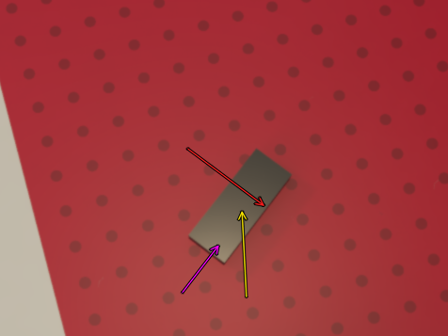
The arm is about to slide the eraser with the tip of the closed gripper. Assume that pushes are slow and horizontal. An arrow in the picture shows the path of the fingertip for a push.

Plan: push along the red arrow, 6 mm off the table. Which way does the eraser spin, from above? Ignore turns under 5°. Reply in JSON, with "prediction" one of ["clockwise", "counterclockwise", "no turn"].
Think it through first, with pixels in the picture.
The push goes from [187, 148] to [263, 205].
In the picture, it goes mostly right.
The center of mass is at [240, 206].
The push's line passes above the center of mass.
Pushing right, above the center of mass, turns it clockwise.
Answer: {"prediction": "clockwise"}
